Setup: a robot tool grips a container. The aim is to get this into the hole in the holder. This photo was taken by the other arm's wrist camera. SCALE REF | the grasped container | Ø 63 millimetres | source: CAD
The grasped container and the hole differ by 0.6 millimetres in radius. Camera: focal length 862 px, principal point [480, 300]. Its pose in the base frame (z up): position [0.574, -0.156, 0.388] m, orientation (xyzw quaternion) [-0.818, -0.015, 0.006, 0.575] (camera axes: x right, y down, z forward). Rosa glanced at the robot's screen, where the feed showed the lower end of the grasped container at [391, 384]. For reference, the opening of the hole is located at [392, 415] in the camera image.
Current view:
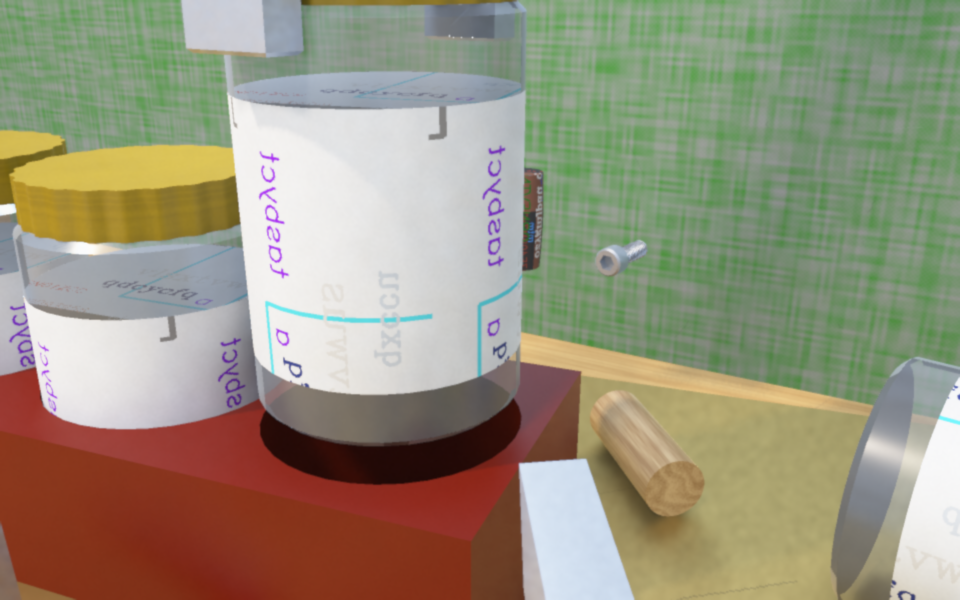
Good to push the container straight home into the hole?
Yes. It's lined up and straight, so guide it straight in.
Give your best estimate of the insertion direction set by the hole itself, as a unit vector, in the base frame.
[0.00, 0.00, -1.00]
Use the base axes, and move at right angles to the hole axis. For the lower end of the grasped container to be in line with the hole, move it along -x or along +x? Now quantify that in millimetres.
0.0 mm
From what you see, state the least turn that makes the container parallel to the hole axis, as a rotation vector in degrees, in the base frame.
[-1, 0, 0]
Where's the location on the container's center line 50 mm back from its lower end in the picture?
[383, 183]
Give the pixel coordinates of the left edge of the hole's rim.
[260, 420]
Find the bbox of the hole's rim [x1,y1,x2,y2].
[259, 362, 521, 484]
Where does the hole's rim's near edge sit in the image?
[394, 484]
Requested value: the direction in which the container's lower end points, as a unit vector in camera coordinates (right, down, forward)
[0.00, 0.93, 0.36]
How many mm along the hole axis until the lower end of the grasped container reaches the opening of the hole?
8.4 mm
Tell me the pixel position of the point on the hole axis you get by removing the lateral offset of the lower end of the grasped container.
[391, 384]
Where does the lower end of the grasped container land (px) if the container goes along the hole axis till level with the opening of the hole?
[392, 415]
